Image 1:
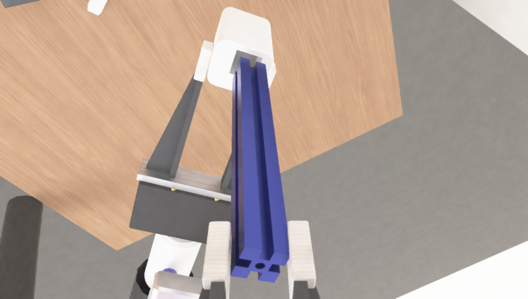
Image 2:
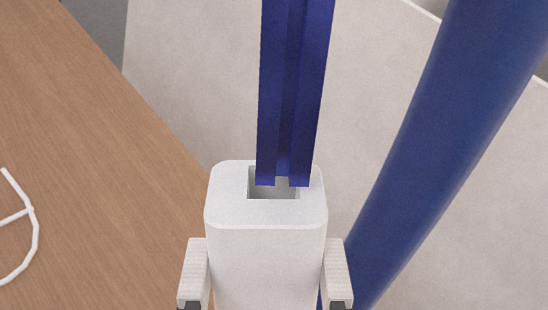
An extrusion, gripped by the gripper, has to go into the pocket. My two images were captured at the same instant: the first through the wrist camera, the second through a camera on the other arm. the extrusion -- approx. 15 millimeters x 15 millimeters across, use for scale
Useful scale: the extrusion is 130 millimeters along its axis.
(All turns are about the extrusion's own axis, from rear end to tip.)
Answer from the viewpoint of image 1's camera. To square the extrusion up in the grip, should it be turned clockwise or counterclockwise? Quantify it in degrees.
19° counterclockwise

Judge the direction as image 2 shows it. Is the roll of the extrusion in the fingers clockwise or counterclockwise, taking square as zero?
Clockwise

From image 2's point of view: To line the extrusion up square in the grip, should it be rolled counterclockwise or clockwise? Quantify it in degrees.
19° counterclockwise
